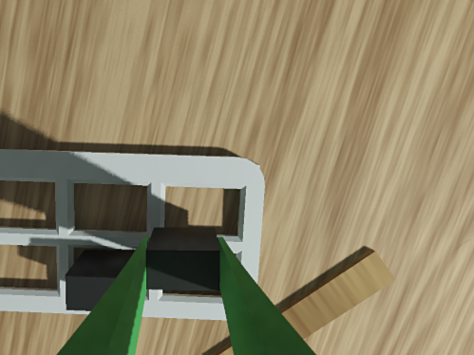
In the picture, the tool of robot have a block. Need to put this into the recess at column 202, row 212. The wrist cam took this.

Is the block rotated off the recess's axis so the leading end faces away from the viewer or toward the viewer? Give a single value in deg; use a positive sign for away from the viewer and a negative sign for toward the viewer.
0
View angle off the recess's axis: 14°
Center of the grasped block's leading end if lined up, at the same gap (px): (202, 213)
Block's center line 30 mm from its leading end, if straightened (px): (185, 268)
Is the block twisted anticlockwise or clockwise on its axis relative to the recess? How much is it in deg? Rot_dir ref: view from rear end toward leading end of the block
Anticlockwise, 2°
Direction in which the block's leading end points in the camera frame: [0.05, -0.17, 0.98]
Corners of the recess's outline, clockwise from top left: (165, 186), (241, 189), (238, 237), (163, 235)
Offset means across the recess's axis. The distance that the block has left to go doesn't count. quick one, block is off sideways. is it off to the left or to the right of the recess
to the left
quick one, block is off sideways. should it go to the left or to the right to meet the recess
to the right
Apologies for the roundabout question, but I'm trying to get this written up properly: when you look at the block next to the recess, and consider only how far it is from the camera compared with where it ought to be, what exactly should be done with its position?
Move it closer to the camera
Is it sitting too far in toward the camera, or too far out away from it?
Too far out away from it
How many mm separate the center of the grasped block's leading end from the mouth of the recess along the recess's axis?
Unclear from nearly end-on: probably 0 to 13 mm. A side view would help.
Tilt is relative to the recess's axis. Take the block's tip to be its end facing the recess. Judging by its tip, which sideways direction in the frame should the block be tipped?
Left
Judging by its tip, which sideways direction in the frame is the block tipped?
Right
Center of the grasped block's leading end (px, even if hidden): (184, 243)
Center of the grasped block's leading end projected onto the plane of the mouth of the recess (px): (184, 242)
